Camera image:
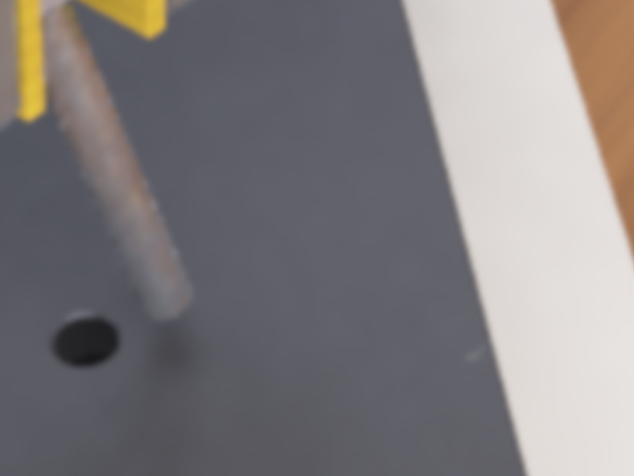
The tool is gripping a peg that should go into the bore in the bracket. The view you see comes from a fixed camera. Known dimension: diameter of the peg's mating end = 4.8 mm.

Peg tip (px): (168, 304)
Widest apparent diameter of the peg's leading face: 44 px
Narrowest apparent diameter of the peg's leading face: 27 px
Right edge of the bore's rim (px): (118, 333)
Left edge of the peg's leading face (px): (147, 311)
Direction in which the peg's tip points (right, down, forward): [0.25, 0.77, 0.59]
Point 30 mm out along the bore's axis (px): (38, 107)
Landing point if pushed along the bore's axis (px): (172, 326)

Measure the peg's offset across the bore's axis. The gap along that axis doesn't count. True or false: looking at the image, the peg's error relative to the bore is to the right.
True

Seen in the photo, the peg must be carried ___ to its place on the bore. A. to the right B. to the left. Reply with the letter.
B

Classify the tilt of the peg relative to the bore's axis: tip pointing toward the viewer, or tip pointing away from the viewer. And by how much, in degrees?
Toward, 11°

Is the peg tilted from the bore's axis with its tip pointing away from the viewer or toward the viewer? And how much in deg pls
Toward, 11°

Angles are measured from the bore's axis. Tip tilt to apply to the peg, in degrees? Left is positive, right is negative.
+11°

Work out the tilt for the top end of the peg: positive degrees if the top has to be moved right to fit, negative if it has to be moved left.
+11°
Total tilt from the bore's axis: 15°
